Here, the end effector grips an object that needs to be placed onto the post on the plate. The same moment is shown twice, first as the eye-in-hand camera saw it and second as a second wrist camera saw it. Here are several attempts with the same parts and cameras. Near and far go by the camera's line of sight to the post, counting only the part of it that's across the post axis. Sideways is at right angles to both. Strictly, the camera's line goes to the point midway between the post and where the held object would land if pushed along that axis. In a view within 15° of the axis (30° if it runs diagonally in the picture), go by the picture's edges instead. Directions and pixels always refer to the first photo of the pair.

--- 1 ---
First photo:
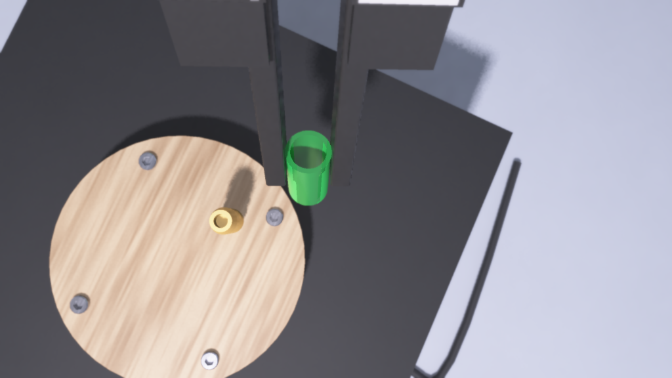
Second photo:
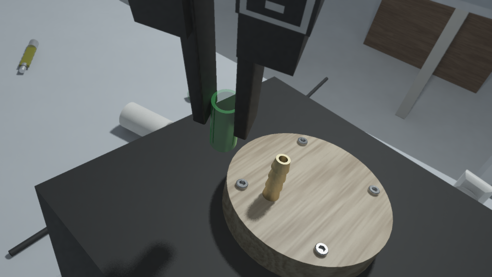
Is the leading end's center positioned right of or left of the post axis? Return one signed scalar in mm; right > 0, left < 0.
27

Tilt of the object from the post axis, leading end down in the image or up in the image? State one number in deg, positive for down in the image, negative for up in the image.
16
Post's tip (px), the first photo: x=220, y=220

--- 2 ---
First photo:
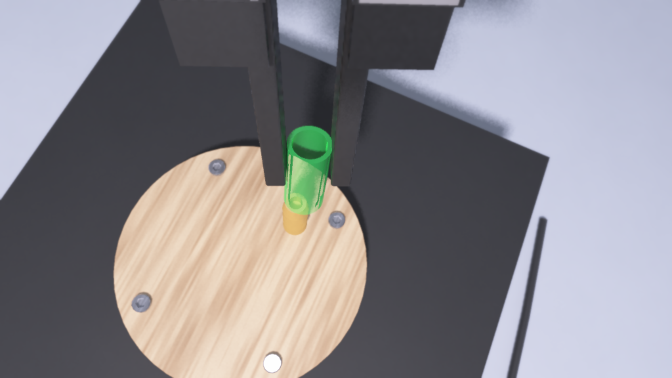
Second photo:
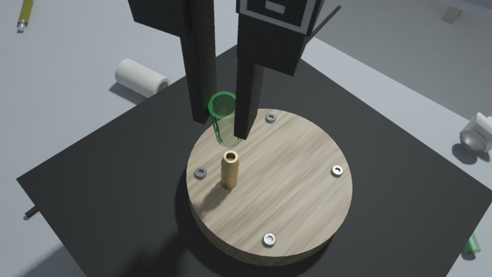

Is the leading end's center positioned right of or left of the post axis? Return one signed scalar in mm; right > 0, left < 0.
2

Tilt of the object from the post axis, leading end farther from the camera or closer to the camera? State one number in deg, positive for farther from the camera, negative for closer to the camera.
-12
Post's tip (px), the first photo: x=295, y=202

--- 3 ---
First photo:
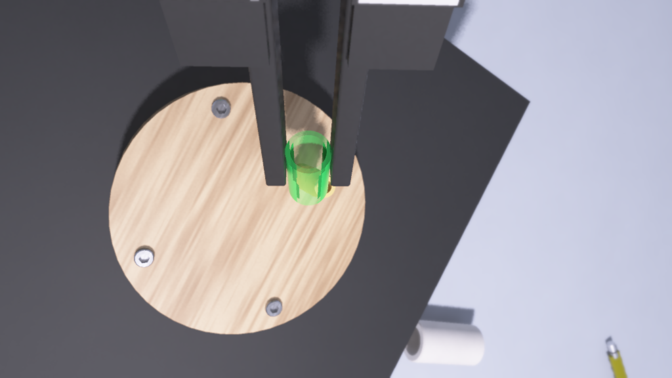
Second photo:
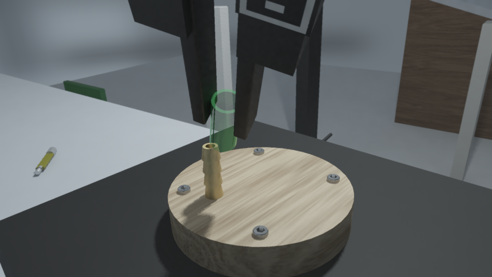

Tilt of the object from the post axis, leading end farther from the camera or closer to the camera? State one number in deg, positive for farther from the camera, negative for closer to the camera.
29
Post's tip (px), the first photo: x=325, y=186

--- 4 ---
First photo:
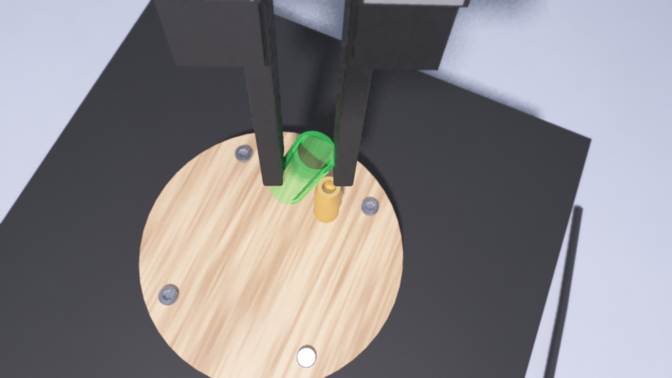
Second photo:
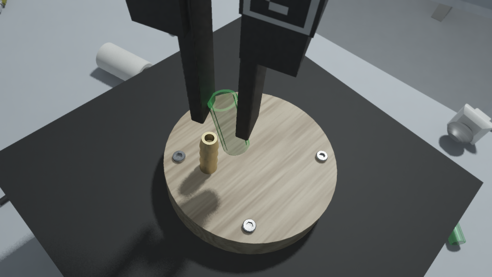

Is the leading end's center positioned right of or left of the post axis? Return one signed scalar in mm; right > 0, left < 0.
-12

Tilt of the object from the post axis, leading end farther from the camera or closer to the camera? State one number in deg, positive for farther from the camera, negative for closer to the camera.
0
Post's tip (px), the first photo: x=329, y=187

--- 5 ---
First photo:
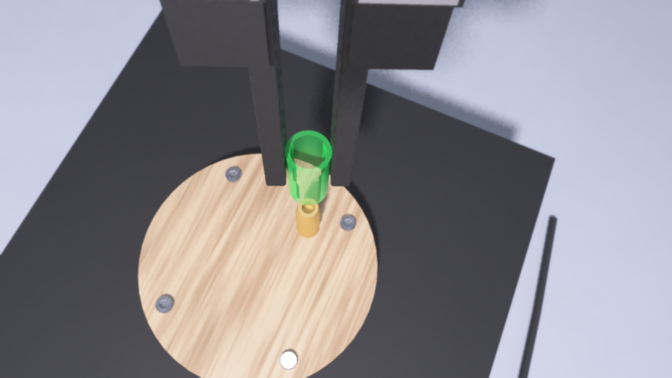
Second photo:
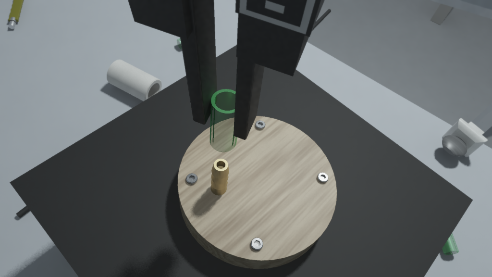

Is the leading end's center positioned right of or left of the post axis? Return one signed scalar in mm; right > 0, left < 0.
0

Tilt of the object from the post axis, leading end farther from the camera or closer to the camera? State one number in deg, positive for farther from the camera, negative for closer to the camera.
0
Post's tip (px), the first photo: x=308, y=207

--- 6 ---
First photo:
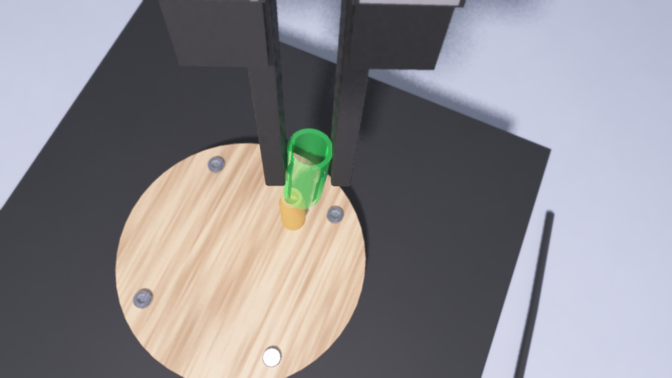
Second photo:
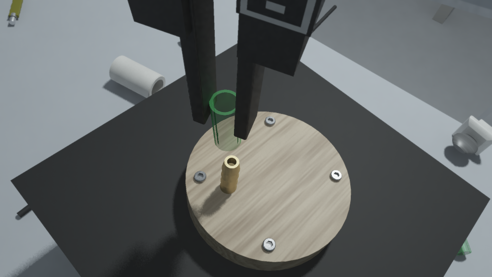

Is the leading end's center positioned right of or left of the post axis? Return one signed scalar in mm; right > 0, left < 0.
4

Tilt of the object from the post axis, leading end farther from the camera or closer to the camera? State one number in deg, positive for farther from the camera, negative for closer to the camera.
-4
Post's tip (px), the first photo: x=291, y=197
